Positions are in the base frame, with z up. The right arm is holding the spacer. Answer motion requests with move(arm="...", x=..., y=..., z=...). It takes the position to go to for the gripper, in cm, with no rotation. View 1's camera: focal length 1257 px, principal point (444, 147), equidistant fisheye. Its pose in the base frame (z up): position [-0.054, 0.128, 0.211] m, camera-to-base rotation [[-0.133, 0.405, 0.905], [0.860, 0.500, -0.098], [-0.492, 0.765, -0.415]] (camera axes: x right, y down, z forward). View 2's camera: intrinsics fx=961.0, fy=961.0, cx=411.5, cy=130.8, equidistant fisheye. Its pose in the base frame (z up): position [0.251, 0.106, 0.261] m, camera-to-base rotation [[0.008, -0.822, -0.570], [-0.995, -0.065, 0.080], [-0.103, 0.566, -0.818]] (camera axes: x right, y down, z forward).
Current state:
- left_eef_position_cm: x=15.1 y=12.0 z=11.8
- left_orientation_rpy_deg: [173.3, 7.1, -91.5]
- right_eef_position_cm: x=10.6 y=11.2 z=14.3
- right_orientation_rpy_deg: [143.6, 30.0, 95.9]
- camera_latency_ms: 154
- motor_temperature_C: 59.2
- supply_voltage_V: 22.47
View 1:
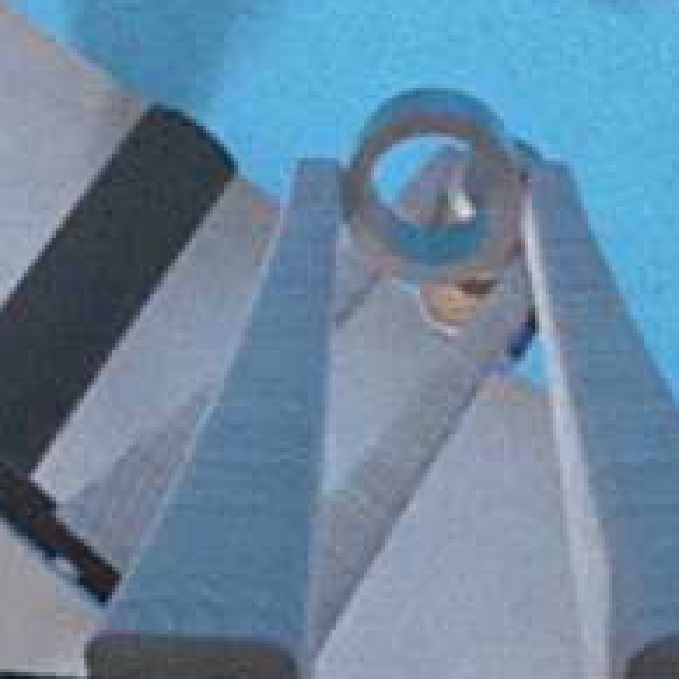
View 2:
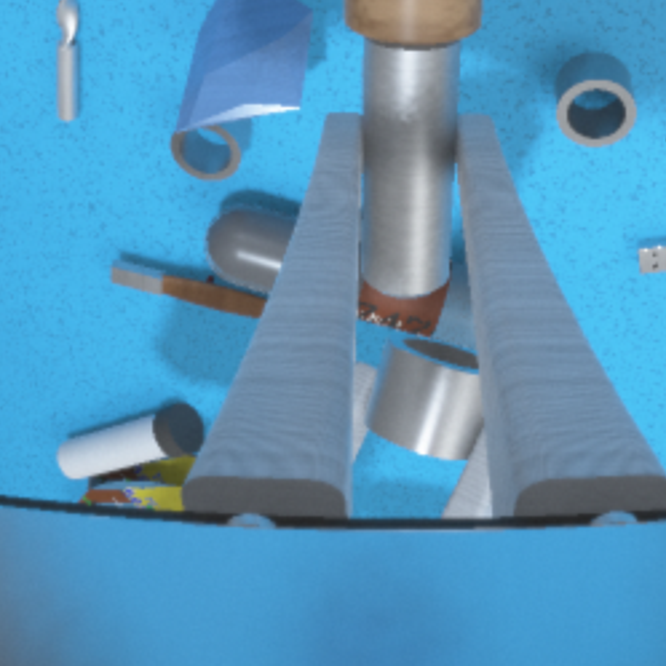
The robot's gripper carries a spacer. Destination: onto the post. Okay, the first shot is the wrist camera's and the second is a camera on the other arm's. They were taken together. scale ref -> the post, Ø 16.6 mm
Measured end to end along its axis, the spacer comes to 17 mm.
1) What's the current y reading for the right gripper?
11.2 cm
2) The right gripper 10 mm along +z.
move(arm="right", x=10.6, y=11.2, z=15.3)
